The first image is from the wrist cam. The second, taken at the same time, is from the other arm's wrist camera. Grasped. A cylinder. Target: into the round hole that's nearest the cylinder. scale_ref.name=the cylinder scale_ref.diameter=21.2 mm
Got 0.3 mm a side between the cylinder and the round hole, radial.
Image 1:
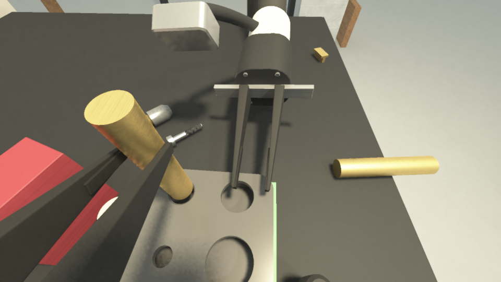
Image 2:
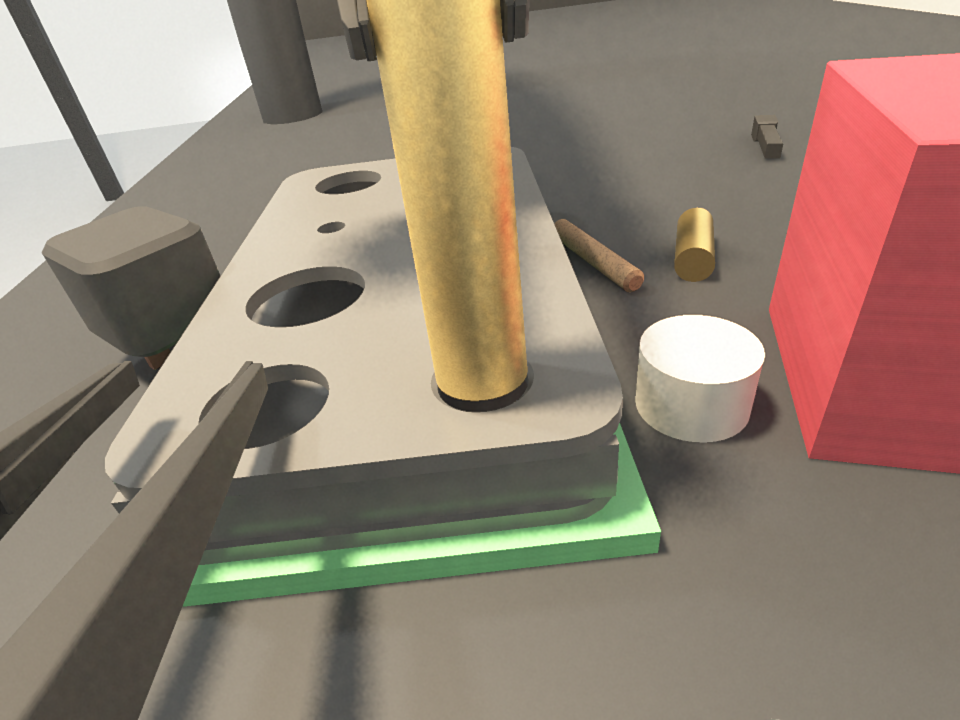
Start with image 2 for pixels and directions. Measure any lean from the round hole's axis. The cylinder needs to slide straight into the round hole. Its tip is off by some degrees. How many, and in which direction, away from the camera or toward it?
4 degrees, toward the camera.
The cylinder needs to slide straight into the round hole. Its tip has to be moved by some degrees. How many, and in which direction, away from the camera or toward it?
4 degrees, away from the camera.
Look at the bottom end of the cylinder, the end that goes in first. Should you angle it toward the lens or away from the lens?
away
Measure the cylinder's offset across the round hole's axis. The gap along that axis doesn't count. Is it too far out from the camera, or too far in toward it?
Too far in toward the camera, 2 mm.
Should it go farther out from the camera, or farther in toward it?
Farther out from the camera, 2 mm.
